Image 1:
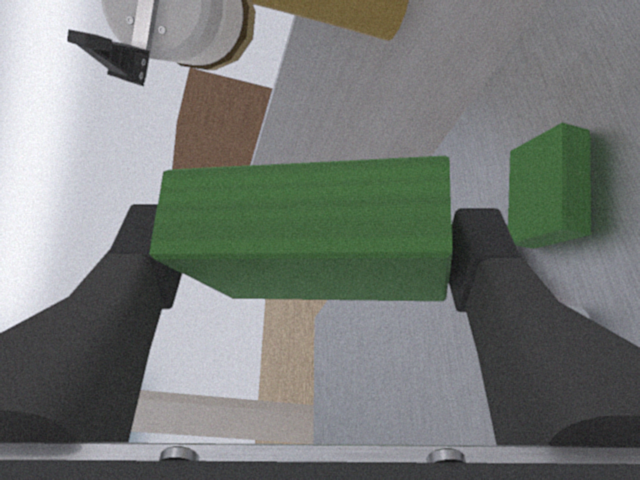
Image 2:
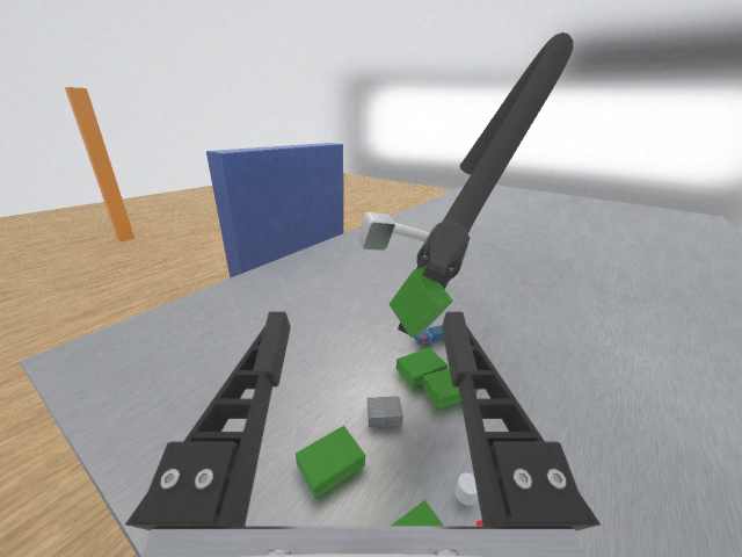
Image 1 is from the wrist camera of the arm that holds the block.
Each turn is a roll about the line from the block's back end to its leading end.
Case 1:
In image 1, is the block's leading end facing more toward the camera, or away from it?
Away
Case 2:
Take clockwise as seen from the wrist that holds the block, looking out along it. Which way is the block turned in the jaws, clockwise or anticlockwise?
Anticlockwise
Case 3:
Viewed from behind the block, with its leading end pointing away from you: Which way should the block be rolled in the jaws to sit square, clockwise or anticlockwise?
Clockwise
